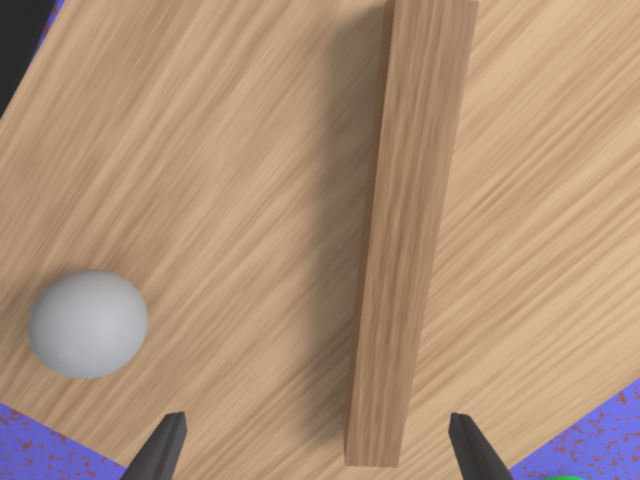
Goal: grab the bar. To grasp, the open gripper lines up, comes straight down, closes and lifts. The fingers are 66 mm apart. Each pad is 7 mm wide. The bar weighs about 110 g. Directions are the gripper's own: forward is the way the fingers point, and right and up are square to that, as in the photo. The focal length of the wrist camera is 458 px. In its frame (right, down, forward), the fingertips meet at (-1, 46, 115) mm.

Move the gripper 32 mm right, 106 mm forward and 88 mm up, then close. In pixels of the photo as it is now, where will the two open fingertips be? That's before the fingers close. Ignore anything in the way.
(316, 37) and (487, 38)

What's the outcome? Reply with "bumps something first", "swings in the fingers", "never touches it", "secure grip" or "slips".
secure grip
